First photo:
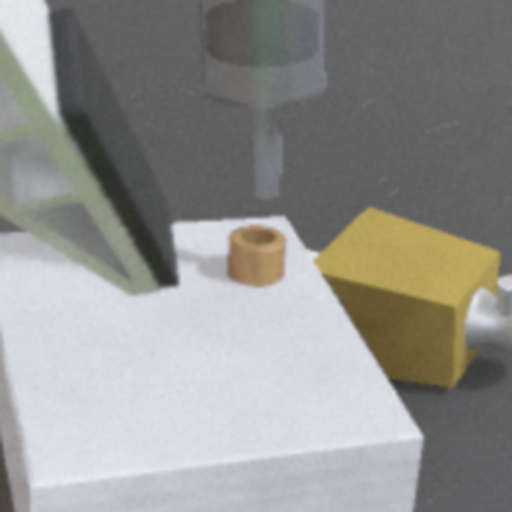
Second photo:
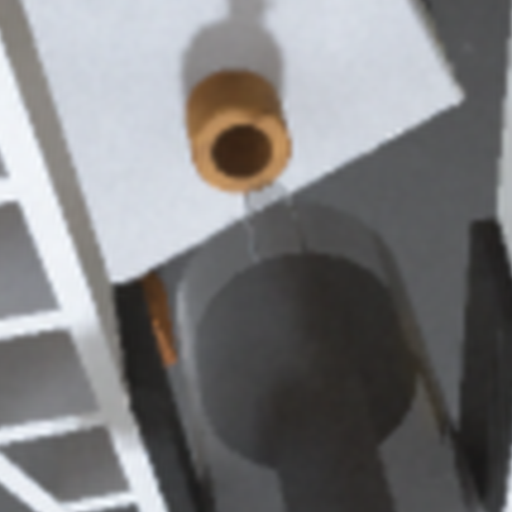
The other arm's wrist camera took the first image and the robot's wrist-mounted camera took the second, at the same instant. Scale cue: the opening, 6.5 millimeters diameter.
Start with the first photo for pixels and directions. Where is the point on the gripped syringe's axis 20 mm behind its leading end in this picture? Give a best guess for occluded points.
x=264, y=89
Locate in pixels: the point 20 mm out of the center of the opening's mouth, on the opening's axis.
x=265, y=134
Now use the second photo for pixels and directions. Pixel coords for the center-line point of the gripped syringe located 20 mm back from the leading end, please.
x=291, y=303
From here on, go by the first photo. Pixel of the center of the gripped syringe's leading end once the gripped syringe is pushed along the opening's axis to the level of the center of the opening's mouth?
x=264, y=233
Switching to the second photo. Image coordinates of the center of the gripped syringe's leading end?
x=266, y=200
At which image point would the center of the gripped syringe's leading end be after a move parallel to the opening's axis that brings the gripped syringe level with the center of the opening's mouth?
x=256, y=157
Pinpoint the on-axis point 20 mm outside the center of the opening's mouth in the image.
x=267, y=263
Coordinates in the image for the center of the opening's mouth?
x=242, y=152
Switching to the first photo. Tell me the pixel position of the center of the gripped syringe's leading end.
x=267, y=193
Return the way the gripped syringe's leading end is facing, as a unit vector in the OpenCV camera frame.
[-0.03, 0.89, 0.45]
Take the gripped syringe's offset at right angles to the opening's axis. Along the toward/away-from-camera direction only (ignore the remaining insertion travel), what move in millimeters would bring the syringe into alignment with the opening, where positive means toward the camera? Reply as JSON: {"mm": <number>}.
{"mm": 1.3}
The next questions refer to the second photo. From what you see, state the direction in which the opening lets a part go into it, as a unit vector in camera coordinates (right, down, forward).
[-0.19, -0.71, 0.68]
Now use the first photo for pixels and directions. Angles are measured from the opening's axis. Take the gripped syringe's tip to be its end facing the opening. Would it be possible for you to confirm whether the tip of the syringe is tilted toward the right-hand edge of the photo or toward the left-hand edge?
It is tilted toward the right-hand edge.
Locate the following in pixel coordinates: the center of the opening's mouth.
x=258, y=236
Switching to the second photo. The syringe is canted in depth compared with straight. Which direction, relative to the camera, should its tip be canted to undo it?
Toward the camera
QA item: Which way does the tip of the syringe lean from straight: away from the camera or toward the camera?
The tip leans 5° away from the camera.
